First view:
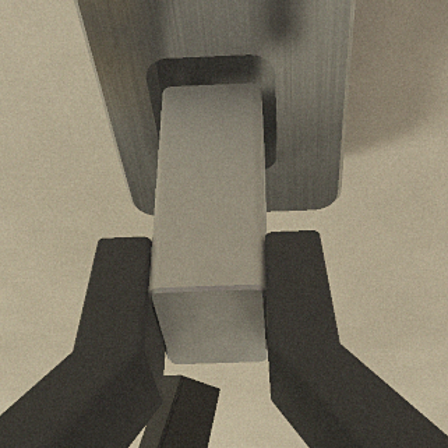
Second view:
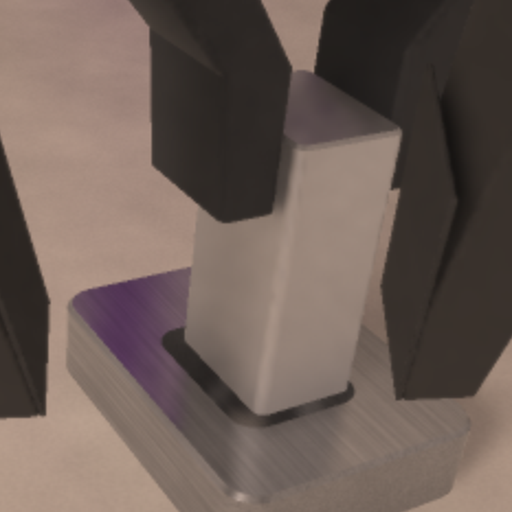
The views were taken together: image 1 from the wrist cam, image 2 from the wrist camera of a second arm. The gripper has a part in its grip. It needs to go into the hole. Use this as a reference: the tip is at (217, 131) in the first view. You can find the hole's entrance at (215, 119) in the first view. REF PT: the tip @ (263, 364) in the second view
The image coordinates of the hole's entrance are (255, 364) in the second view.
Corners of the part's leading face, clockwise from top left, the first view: (164, 87), (258, 83), (262, 170), (181, 174)
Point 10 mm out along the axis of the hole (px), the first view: (214, 155)
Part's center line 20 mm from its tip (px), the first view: (215, 206)
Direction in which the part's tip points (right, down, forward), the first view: [-0.01, -0.86, 0.51]
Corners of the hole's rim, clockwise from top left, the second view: (151, 334), (266, 306), (366, 396), (243, 434)
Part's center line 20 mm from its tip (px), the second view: (279, 266)
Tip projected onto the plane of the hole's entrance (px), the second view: (262, 370)
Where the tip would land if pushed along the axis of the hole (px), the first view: (217, 126)

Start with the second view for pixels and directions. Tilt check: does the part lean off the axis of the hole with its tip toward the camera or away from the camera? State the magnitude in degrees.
0°

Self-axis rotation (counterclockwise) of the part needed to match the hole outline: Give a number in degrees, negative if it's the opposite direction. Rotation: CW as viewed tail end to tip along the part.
0

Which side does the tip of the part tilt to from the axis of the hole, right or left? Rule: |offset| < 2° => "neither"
neither

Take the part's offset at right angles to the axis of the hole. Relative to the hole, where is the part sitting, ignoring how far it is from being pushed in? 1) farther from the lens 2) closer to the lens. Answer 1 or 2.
2

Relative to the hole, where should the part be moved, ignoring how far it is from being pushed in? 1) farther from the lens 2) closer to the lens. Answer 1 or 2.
1

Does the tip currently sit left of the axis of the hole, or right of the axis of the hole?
Right

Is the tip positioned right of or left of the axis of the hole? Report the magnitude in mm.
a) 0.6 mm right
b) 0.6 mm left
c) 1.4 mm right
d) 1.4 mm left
c
